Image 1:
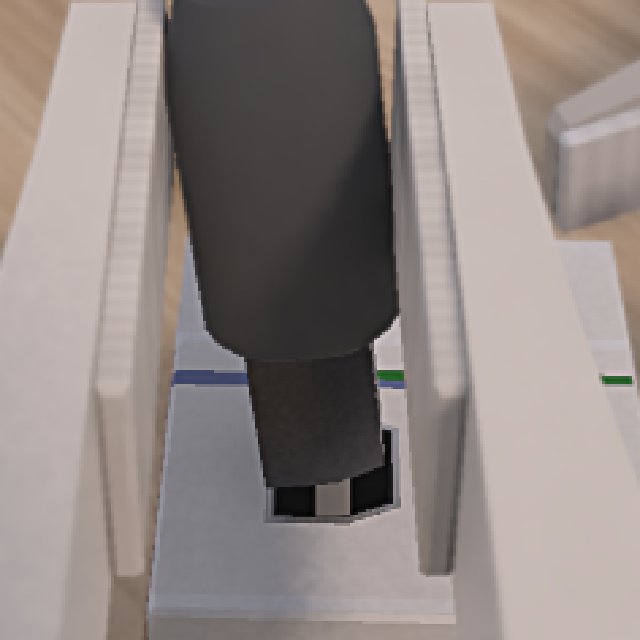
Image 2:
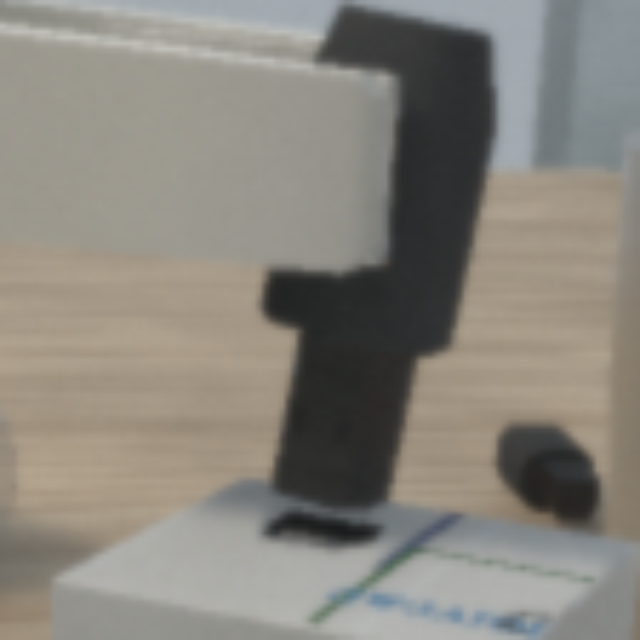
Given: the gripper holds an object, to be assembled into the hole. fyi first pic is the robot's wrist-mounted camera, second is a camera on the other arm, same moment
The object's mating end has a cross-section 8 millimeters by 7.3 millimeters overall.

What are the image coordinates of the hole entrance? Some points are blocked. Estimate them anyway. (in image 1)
[333, 465]
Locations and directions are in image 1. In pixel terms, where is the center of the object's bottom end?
[324, 440]
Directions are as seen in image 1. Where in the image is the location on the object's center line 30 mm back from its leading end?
[267, 26]
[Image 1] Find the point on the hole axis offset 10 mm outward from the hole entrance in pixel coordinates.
[336, 354]
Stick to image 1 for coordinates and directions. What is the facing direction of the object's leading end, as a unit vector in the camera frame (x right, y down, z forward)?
[0.12, 0.86, 0.50]
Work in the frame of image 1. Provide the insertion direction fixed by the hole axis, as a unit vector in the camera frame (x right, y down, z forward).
[0.00, 0.81, 0.59]
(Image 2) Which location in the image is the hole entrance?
[319, 530]
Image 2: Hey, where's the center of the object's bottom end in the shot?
[322, 496]
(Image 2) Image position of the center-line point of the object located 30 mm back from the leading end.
[404, 80]
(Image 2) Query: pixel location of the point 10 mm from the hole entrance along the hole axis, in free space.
[327, 397]
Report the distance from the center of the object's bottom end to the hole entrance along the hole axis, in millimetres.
2 mm
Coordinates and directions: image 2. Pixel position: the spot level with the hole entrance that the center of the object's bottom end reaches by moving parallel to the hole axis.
[321, 528]
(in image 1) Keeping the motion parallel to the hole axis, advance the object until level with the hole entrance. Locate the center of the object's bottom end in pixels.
[324, 467]
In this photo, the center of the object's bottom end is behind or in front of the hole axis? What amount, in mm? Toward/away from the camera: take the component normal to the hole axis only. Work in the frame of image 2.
behind, 1 mm
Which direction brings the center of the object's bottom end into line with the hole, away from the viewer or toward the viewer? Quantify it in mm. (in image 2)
toward, 1 mm
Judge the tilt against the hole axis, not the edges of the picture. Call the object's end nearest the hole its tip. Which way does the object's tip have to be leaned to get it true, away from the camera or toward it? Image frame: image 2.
Away
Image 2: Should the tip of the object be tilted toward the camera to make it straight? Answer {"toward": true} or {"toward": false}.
{"toward": false}
